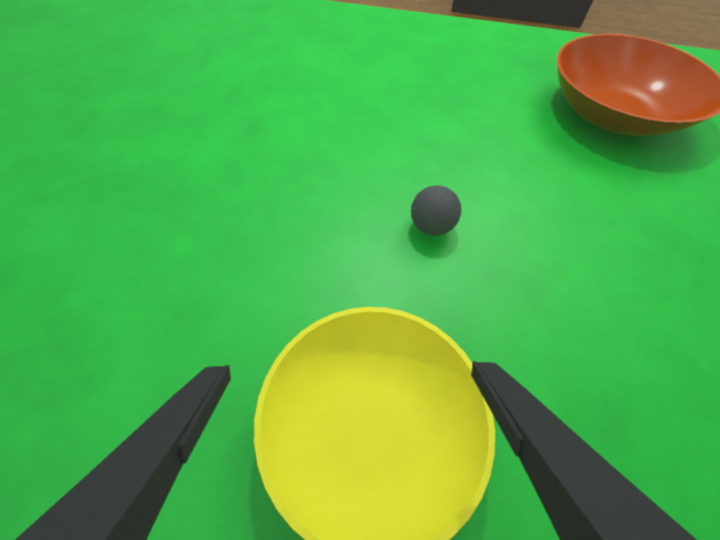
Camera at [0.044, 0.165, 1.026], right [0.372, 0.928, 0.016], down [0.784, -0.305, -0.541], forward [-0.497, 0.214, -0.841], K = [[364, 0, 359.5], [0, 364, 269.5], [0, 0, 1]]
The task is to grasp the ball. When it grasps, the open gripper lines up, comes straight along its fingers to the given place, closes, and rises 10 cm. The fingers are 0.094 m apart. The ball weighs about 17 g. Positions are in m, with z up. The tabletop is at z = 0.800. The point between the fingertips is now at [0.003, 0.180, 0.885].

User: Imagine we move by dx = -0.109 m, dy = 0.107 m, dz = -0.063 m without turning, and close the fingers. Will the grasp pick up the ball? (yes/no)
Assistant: yes

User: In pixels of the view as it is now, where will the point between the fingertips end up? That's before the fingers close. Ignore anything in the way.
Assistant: [432, 210]

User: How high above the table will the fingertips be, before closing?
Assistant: 0.022 m
